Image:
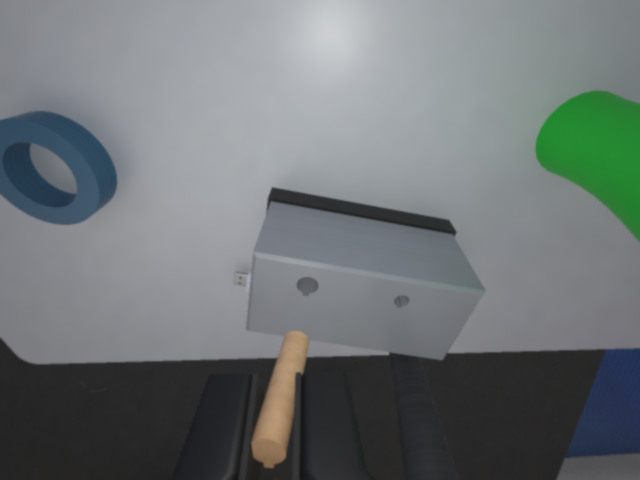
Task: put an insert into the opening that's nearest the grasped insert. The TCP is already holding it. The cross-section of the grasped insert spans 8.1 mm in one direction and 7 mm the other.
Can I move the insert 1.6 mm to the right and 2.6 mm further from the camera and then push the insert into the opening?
No. Swing the insert's back end 6 degrees to the right and 9 degrees further from the camera, pivoting on its tip. Roll it 11 degrees clockwise, as seen from its back end. Then make that move, and guide it straight in.
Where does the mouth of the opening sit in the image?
[307, 285]
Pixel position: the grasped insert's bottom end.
[296, 341]
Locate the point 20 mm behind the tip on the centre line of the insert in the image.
[279, 404]
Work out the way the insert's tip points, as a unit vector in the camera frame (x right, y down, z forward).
[0.11, -0.39, 0.91]
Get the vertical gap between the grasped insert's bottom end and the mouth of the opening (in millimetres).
26.0
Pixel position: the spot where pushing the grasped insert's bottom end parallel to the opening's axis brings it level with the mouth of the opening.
[303, 279]
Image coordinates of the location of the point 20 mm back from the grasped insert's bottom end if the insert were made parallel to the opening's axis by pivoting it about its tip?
[288, 414]
